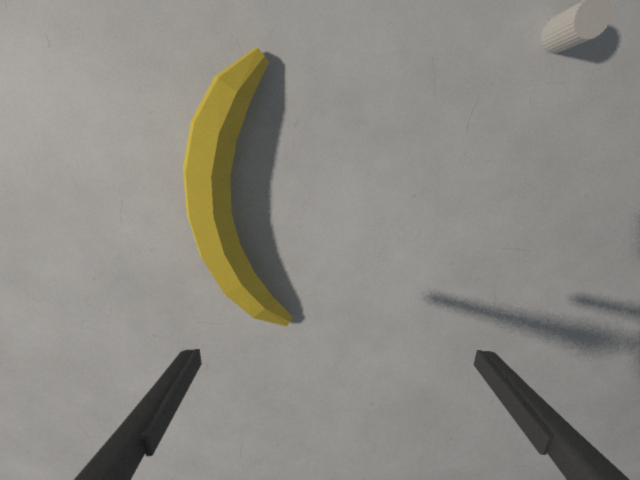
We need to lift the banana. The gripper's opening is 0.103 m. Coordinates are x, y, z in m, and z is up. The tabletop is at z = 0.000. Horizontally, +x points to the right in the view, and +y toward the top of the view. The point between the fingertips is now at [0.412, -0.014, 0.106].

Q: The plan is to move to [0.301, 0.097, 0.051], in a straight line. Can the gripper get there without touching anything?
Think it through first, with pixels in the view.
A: Path of the gripper's tip: [339, 356] to [79, 60]
Height above the table: 0.106 m to 0.051 m
Nothing is in the way.
Answer: Yes.
